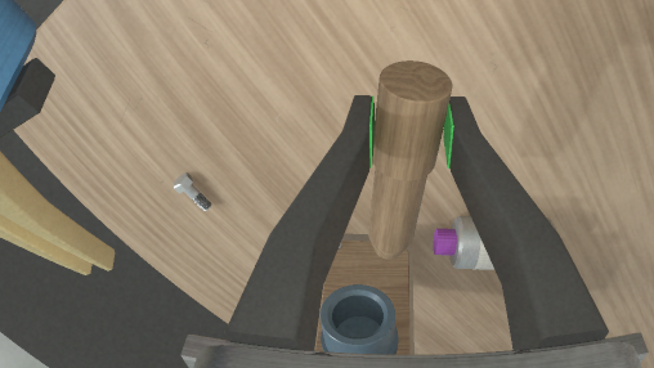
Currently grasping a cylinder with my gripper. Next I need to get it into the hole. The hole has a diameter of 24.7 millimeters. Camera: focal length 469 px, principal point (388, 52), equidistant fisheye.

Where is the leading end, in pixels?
(388, 248)
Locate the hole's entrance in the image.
(357, 313)
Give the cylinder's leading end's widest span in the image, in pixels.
27 px
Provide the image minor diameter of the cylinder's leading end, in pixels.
21 px
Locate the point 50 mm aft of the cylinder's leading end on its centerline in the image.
(400, 174)
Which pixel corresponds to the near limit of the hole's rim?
(357, 335)
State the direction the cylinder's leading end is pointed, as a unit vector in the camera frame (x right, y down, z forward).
[-0.10, 0.85, 0.52]
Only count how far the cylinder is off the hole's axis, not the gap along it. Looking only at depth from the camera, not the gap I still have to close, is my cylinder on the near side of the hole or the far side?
It's on the far side.
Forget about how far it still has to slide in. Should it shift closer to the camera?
Yes
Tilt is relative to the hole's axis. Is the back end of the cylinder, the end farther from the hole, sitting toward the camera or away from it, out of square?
Toward the camera
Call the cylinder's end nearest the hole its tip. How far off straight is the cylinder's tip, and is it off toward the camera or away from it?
4°, away from the camera
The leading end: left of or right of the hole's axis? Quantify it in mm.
right, 15.0 mm
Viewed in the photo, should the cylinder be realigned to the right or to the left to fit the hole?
Left
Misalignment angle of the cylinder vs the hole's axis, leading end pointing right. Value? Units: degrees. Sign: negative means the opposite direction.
-5
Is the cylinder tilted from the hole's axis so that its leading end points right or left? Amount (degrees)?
left, 5°
